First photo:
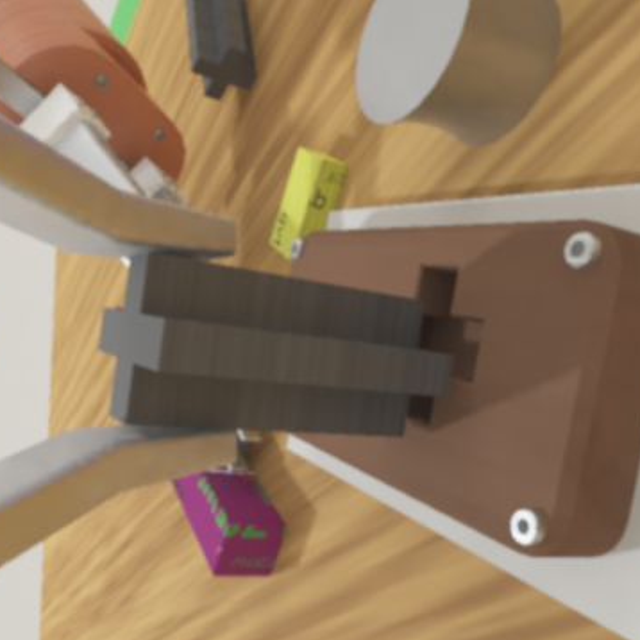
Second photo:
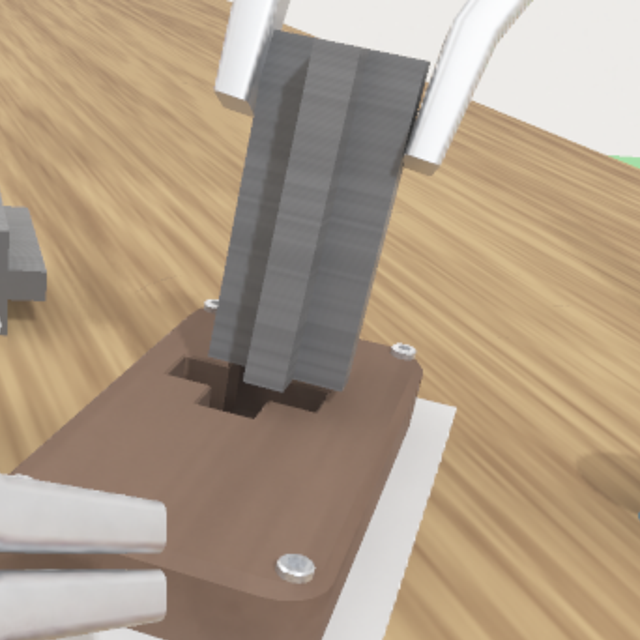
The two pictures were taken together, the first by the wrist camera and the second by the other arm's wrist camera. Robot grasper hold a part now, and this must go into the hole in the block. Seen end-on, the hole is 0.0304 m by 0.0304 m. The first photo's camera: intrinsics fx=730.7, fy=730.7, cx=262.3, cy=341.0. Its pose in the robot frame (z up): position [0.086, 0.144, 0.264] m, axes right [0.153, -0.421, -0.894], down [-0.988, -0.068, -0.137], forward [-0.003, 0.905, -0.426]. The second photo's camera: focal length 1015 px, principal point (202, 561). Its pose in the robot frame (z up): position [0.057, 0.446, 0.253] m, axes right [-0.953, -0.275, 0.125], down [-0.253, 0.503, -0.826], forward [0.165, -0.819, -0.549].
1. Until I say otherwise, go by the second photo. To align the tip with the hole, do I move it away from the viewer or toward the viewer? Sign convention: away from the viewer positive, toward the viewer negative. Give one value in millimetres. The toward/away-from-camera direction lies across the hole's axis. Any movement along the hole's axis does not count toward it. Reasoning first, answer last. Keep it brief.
The second photo: tip at (278, 369), hole at (248, 382)
The first photo: tip at (400, 366), hole at (424, 341)
Let g be the gap along the axis, d the offset away from the second photo's camera, and s the offset to the right in the second photo
s ≈ 5.4 mm
In the second photo it looks 3.3 mm out along the axis: 0.92 g + 0.39 d - 0.01 s = 3.3
In the first photo it looks 3.7 mm out along the axis: 0.79 g - 0.6 d - 0.12 s = 3.7
Solving: g = 4.3 mm, d = -1.6 mm
Answer: +1.6

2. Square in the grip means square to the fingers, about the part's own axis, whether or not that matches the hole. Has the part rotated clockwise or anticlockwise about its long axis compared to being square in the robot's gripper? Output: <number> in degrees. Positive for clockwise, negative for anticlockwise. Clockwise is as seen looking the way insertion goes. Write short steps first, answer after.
Across its tip, its midline runs from (213, 351) to (344, 386)
Square in the fingers, that would run from (211, 353) to (345, 384)
So it's rolled about 6° clockwise
Answer: +6

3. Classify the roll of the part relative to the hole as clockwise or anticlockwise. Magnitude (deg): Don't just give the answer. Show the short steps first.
Across its tip, its midline runs from (213, 351) to (344, 386)
Matched to the hole, that would run from (213, 351) to (344, 387)
So it's rolled about 2° anticlockwise
Answer: 2° anticlockwise

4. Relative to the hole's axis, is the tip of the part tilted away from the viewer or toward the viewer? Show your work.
If it were straight, the part would be seen about 68° from end-on
It's seen about 74° from end-on
Its tail end leans 74 - 68 = 6° away from the viewer, so its tip points toward the viewer
Answer: Toward

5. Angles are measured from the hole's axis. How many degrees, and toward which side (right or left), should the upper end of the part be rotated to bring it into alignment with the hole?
3° to the left

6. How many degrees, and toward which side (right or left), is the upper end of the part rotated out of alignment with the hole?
3° to the right

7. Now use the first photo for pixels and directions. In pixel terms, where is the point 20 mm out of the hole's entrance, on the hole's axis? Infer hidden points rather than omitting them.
(339, 327)

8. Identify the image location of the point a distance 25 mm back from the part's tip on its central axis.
(295, 354)

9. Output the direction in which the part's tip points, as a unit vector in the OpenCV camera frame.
[0.85, 0.10, 0.52]

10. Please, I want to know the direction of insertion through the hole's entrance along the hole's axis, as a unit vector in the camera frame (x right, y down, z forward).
[0.89, 0.14, 0.43]

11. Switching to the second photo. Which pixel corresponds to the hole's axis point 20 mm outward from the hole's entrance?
(264, 282)

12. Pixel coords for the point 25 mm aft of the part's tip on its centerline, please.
(307, 237)

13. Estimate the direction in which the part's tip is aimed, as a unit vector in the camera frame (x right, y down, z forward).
[-0.18, 0.87, 0.47]

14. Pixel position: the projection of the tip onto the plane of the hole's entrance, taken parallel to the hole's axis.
(274, 389)

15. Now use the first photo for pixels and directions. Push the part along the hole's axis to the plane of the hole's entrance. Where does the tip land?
(418, 369)

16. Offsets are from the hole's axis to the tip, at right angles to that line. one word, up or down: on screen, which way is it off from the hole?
down
